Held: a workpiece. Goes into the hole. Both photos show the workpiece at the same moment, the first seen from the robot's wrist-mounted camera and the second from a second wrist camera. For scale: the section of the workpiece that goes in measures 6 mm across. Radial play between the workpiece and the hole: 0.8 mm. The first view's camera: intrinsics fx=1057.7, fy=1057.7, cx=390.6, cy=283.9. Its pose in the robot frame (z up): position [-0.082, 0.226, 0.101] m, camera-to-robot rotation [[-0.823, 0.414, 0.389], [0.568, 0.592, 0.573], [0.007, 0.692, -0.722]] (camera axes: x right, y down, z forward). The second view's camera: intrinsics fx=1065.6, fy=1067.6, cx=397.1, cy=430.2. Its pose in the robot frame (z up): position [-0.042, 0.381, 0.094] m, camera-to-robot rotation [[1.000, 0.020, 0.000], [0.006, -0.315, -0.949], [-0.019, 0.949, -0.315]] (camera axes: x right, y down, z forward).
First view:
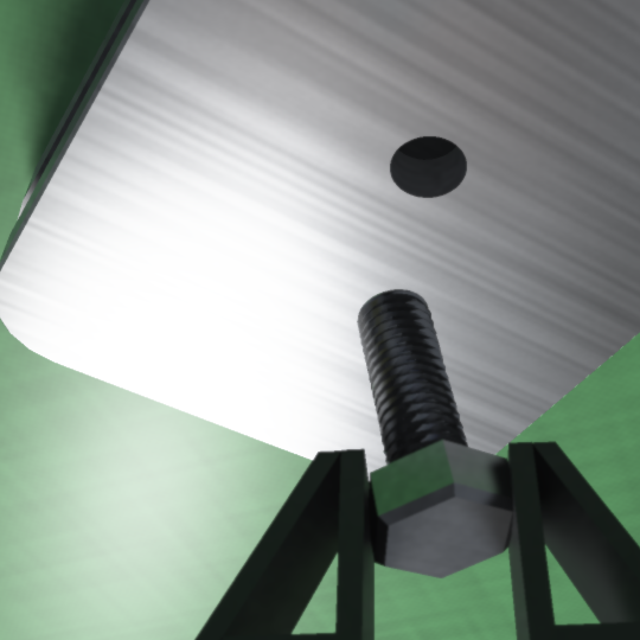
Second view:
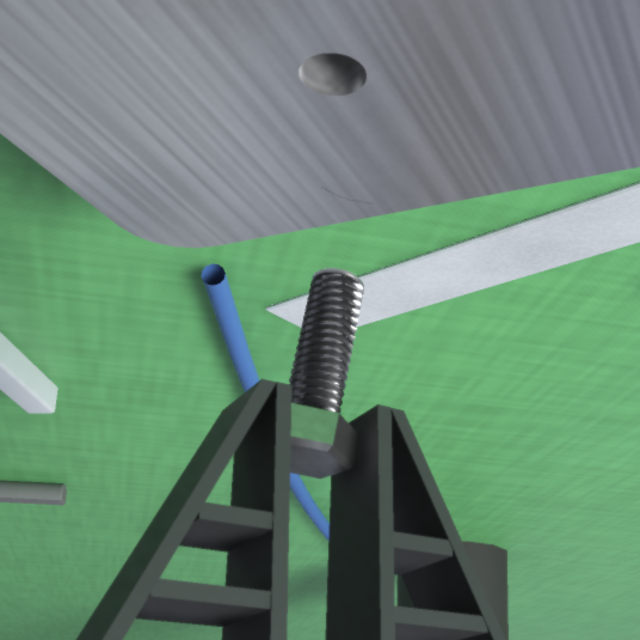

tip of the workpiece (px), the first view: (392, 314)
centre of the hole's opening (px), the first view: (428, 167)
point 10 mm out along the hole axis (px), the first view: (432, 235)
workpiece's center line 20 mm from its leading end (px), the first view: (444, 523)
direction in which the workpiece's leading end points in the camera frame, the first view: [-0.17, -0.68, 0.72]
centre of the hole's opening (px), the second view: (332, 75)
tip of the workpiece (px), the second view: (338, 281)
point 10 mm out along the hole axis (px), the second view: (329, 152)
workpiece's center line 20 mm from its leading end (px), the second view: (303, 449)
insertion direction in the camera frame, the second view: [0.02, -0.95, 0.32]
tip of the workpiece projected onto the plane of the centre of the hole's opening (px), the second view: (345, 100)
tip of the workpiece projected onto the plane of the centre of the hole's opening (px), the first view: (390, 142)

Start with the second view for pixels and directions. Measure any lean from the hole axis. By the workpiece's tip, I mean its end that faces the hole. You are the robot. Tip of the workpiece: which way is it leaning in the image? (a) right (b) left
a

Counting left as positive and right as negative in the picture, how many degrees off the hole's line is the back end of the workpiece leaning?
8°

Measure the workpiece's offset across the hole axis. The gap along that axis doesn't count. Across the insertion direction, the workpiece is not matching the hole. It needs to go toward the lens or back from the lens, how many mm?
Toward the lens, 5 mm.

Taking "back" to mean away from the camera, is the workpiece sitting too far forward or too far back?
too far back

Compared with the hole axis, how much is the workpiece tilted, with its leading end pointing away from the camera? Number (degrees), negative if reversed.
4

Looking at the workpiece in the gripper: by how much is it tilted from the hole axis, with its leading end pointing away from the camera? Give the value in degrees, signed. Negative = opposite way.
4

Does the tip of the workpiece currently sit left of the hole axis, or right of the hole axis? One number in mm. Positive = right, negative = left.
2

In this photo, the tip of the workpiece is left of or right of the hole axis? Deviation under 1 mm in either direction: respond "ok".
right
